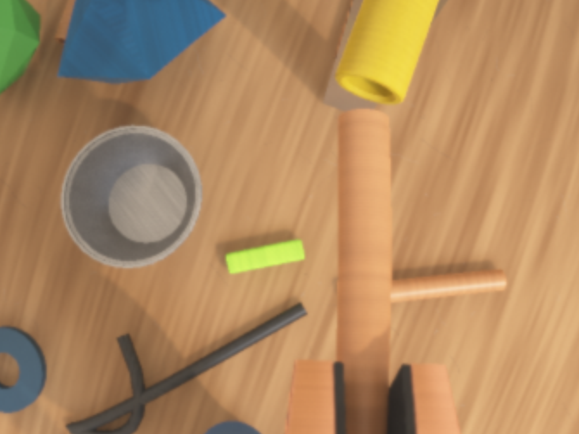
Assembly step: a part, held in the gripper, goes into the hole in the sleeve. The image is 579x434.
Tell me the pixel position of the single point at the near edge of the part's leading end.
(365, 109)
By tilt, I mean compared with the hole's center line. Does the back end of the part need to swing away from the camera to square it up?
Yes
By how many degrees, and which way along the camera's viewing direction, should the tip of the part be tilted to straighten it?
9° toward the camera
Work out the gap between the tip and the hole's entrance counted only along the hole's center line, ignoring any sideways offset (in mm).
9.7 mm
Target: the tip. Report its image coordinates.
(363, 119)
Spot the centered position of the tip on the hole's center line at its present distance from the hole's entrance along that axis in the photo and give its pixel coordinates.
(353, 131)
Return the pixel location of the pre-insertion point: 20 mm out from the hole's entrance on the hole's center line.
(336, 178)
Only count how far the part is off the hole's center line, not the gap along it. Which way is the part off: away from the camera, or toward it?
toward
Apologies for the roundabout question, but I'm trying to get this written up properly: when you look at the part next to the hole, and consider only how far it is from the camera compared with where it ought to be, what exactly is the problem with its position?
It's too close to the camera
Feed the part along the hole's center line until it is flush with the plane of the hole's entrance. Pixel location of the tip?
(380, 73)
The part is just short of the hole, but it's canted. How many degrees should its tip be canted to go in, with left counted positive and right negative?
-19°
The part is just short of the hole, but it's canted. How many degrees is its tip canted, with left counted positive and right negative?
+19°
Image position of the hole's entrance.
(368, 89)
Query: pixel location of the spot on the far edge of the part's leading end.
(361, 128)
